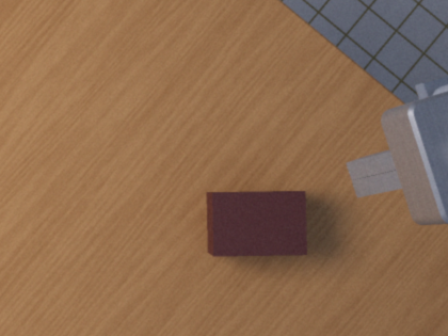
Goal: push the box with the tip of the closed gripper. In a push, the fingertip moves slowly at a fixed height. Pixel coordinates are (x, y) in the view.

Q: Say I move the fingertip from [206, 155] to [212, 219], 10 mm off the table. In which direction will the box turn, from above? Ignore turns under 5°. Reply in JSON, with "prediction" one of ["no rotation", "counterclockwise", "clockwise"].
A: {"prediction": "counterclockwise"}

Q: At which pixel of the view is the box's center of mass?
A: [255, 222]

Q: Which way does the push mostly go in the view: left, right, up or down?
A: down
